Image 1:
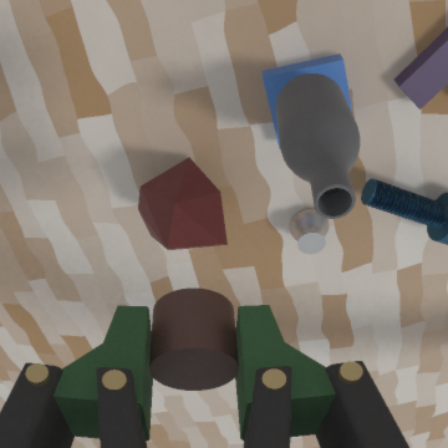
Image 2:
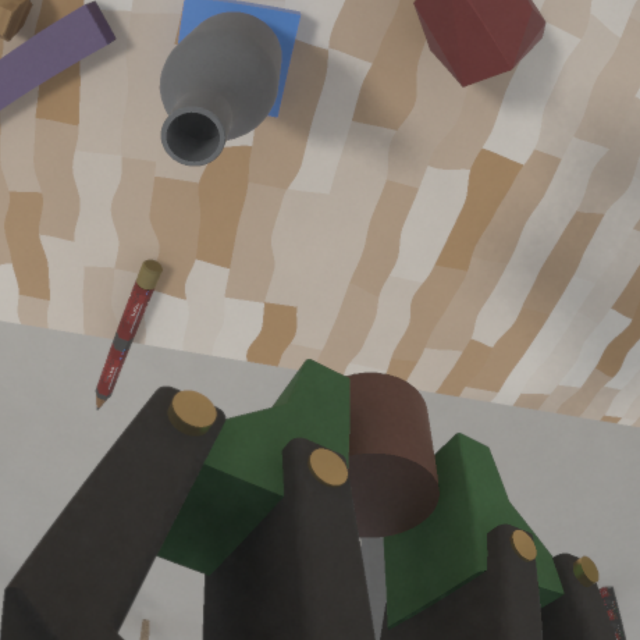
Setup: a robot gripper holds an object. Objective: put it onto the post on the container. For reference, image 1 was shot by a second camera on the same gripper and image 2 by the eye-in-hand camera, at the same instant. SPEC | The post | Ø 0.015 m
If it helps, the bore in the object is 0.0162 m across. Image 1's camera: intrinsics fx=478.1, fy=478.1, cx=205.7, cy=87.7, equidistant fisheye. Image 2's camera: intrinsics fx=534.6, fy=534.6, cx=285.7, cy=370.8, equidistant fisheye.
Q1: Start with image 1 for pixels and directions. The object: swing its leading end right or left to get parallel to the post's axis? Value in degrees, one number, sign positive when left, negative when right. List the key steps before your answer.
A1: Leading end at (193,312)
10 mm back along its center line: (193,345)
If it were straight, that would be at (188,343)
The difference has a component of 4.8 px right
At about 4.32 px/mm, that's 4.8 / 4.32 = 1.1 mm
Its tail end leans asin(1.1 / 10) = 6° that way, so its leading end points left
=> -6
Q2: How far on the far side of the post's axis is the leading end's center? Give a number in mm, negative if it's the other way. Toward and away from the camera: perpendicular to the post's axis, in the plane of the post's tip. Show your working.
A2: Image 1: leading end at (193,312), post at (335,202)
Image 2: leading end at (368,417), post at (192,137)
Let g be the gap along the axis, d the offset away from image 1's camera, and s the offset to the right in image 1
s ≈ -41.9 mm
In image 1 it looks 19.0 mm out along the axis: 0.59 g + 0.79 d + 0.17 s = 19.0
In image 2 it looks 27.8 mm out along the axis: 0.39 g - 0.91 d + 0.13 s = 27.8
Solving: g = 59.2 mm, d = -11.2 mm
=> -11.2
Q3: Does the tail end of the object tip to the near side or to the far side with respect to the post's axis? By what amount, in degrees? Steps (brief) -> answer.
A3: Leading end at (193,312)
10 mm back along its center line: (193,345)
If it were straight, that would be at (188,343)
The difference has a component of 2.5 px to the far side
At about 2.67 px/mm, that's 2.5 / 2.67 = 0.9 mm
Its tail end leans asin(0.9 / 10) = 5° that way, so its leading end points to the near side
=> Far side, 5°
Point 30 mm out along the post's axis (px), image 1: (347,258)
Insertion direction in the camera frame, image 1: [0.09, -0.36, 0.93]
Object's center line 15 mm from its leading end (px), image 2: (370,488)
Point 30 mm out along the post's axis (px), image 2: (165,197)
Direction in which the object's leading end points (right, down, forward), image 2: [0.09, -0.62, 0.78]
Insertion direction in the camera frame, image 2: [0.02, -0.72, 0.70]
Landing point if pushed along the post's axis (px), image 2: (345,230)
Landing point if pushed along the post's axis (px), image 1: (213,184)
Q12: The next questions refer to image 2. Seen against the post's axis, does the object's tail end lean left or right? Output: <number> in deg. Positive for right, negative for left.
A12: -5
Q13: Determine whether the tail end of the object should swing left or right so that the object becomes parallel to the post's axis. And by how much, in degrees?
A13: Right, 5°
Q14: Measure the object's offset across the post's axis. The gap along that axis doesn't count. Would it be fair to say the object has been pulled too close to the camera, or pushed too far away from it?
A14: pushed
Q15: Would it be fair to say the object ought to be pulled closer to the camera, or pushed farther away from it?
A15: pulled
